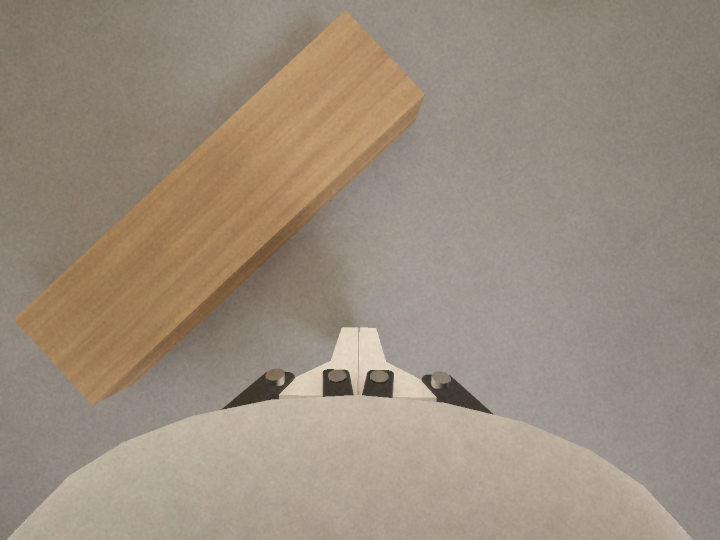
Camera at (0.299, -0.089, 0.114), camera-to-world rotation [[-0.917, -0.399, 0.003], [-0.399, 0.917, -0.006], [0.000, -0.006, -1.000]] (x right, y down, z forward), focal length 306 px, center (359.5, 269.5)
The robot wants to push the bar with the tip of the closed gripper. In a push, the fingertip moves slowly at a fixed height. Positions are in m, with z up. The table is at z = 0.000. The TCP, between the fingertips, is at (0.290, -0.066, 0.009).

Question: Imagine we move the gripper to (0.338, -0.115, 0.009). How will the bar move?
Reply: It slides, and turns counterclockwise by about 20° (seen from above).
